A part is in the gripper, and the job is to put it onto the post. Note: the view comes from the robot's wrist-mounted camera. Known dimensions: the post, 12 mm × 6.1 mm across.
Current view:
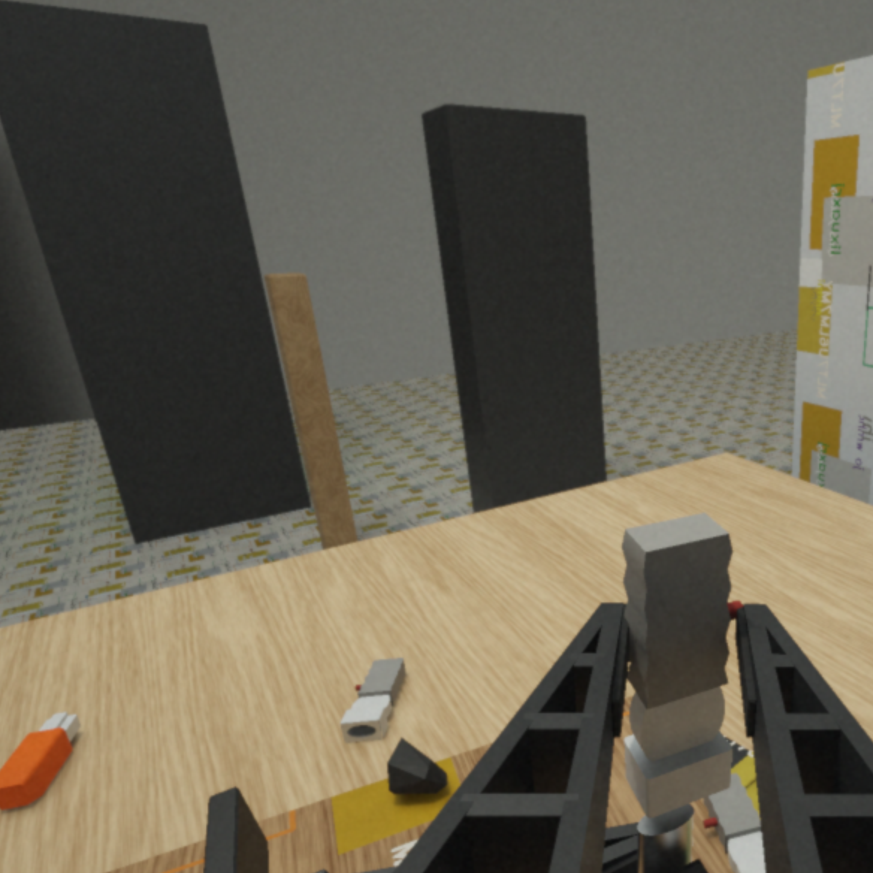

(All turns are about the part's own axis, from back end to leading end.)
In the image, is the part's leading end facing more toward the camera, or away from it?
Away

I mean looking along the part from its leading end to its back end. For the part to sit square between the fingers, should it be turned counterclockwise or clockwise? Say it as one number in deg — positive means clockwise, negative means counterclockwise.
-25.4

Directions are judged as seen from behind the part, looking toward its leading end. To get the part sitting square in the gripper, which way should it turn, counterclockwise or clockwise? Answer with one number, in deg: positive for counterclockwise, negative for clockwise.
-25.4

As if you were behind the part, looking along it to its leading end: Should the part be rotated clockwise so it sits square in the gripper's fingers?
Yes
